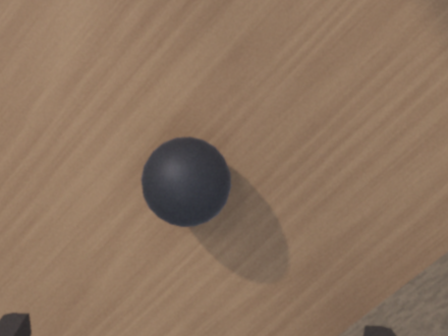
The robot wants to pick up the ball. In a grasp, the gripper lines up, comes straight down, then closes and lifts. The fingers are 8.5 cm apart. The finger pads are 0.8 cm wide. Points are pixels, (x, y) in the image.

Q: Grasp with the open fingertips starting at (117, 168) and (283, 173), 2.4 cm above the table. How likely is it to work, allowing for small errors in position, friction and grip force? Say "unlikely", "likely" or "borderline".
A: likely
